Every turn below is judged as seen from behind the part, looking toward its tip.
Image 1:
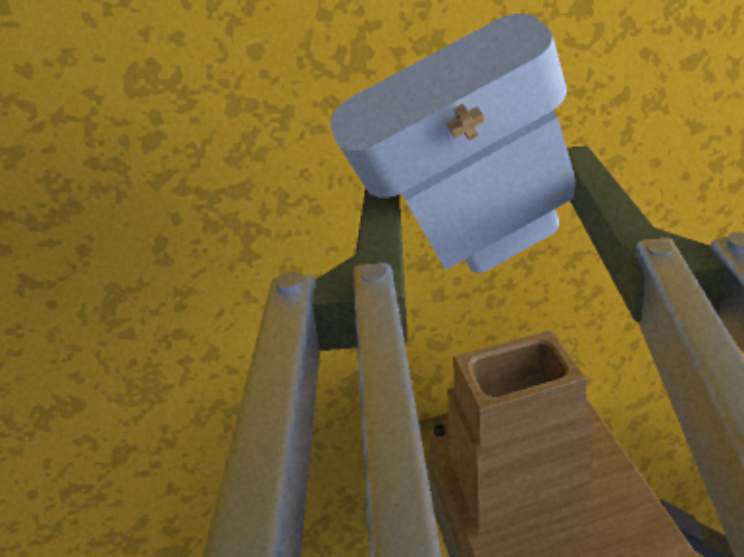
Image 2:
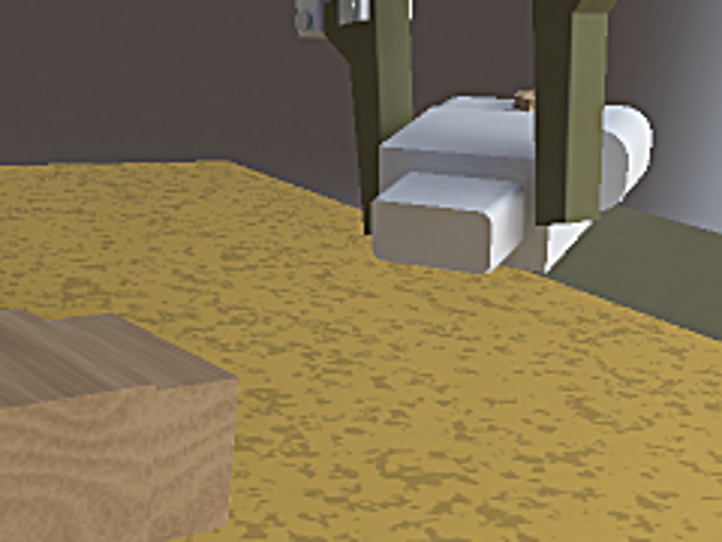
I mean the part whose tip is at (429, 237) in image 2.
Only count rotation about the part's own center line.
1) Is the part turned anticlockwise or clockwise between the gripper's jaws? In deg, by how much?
anticlockwise, 16.4 deg
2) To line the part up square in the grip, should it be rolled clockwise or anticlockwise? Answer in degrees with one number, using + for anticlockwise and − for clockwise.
-16.4
